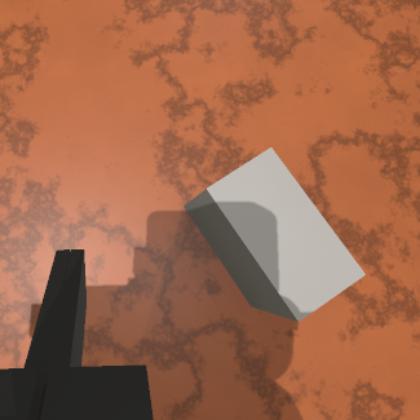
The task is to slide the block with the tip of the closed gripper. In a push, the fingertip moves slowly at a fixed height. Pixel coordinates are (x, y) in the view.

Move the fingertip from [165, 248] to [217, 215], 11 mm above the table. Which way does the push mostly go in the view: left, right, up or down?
right

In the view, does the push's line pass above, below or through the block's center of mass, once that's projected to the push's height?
Above it

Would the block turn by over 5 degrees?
Yes
